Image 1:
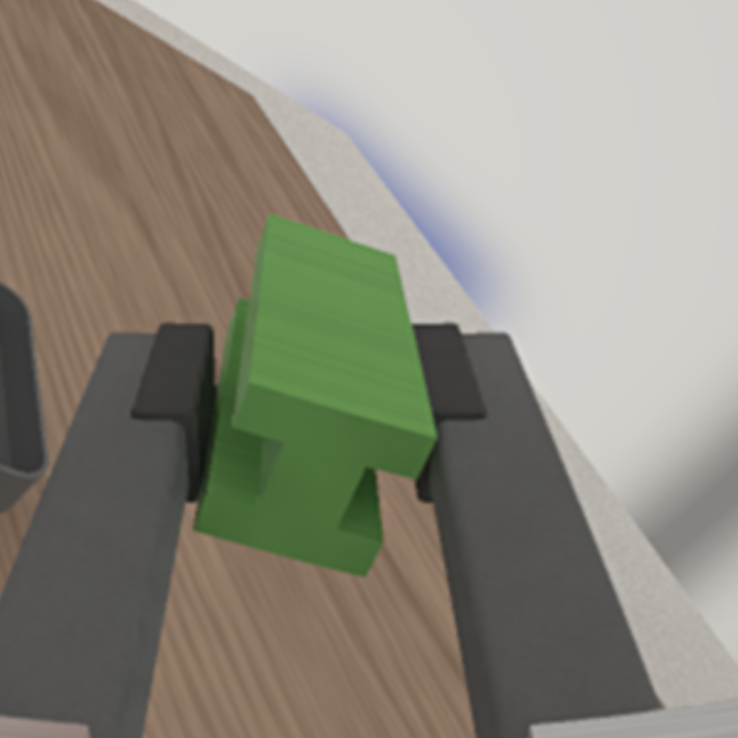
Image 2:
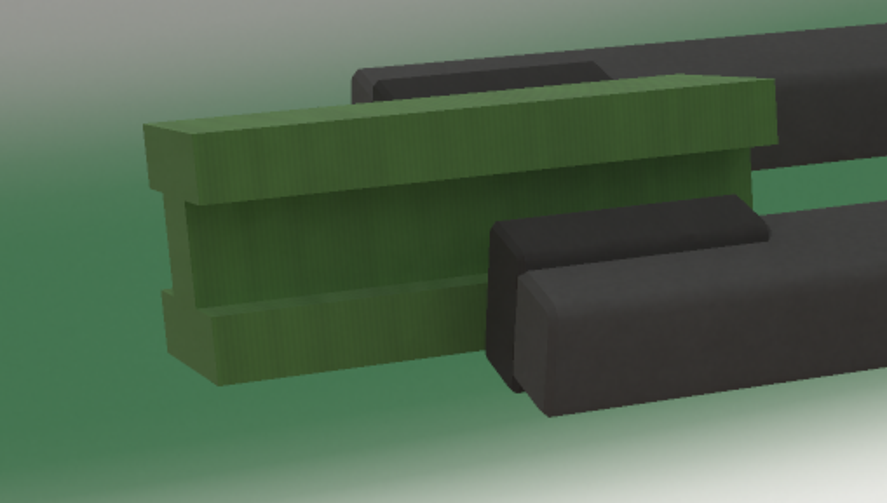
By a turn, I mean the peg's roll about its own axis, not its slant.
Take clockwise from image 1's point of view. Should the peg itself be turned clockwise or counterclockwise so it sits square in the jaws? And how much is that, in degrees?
counterclockwise, 20°
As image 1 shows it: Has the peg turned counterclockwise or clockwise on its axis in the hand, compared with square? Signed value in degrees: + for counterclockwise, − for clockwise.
-20
